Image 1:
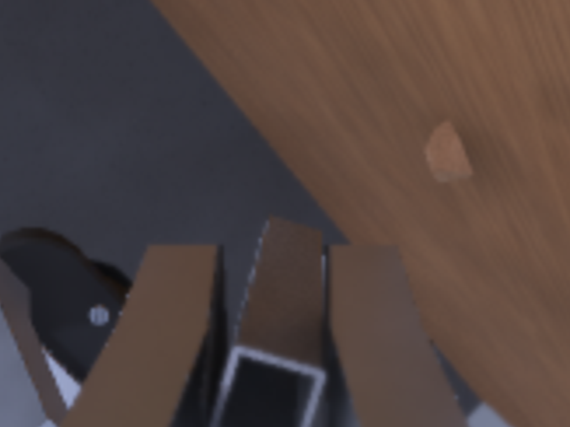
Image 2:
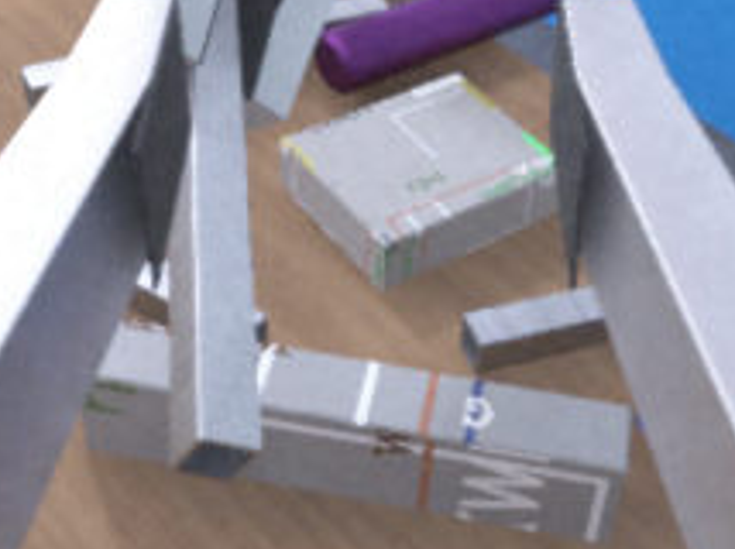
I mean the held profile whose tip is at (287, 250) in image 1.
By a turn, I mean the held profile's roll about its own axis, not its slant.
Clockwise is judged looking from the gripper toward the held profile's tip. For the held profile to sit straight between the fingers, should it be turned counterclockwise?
Yes
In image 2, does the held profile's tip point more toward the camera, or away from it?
Toward
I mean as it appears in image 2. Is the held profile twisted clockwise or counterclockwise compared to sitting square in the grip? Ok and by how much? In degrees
17° counterclockwise
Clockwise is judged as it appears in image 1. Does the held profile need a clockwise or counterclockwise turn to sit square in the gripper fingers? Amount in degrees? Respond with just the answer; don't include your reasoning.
17° counterclockwise
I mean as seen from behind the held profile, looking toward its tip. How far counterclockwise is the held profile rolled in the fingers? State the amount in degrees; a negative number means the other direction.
-17
